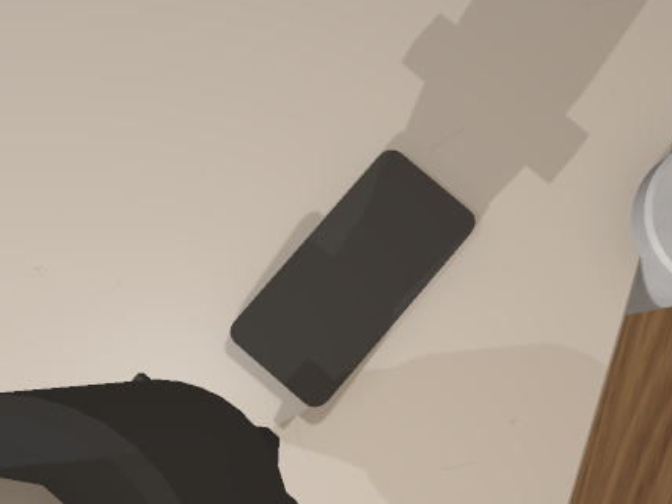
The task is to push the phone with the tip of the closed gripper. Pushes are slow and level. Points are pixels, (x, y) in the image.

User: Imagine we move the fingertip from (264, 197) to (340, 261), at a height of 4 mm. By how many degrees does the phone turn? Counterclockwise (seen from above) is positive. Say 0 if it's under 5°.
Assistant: 0
